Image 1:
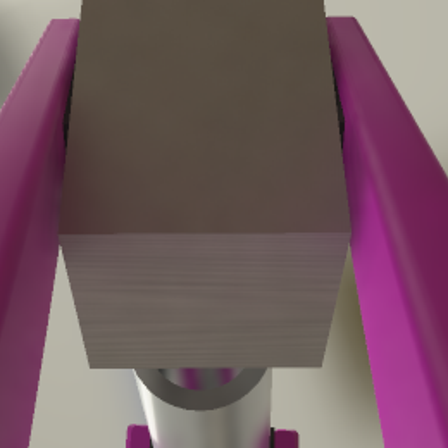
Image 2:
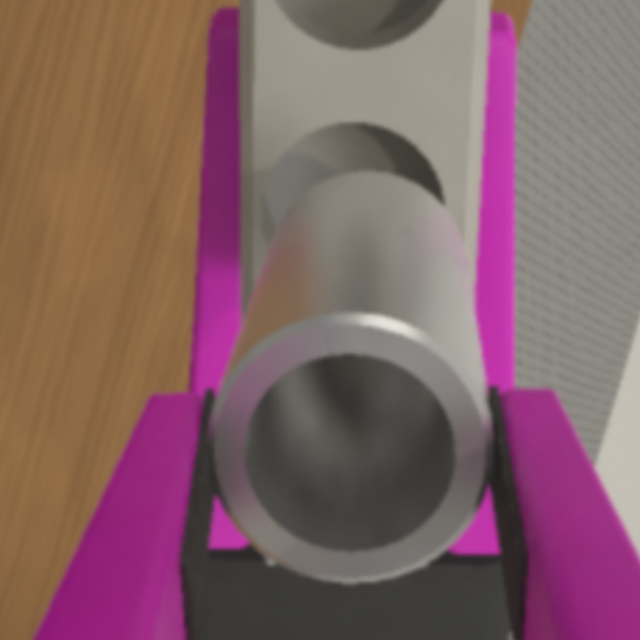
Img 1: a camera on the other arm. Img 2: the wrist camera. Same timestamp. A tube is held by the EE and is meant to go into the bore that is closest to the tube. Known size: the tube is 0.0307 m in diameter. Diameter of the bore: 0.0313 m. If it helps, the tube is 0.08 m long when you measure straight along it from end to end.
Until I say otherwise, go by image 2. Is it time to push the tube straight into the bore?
No. Tilt the tube's rear end 2° right, pivoting on its leading end. Shift the tube 0.20 cm left and 0.25 cm up in the image. Then guide it straight in.
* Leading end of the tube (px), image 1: [200, 336]
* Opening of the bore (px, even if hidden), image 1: [210, 266]
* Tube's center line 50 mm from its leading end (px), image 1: [209, 416]
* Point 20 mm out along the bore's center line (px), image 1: [210, 312]
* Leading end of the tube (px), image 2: [366, 270]
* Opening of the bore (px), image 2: [352, 214]
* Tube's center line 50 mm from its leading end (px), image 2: [357, 368]
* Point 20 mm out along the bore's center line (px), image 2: [353, 244]
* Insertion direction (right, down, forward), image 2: [0.02, -0.37, 0.93]
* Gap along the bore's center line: 2.63 cm
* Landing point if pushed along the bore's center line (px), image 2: [364, 229]
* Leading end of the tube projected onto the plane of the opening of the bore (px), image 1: [199, 278]

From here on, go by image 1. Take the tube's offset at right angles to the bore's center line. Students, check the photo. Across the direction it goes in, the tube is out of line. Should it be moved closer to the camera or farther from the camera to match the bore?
Farther

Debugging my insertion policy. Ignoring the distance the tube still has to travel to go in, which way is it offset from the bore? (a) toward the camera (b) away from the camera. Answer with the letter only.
a
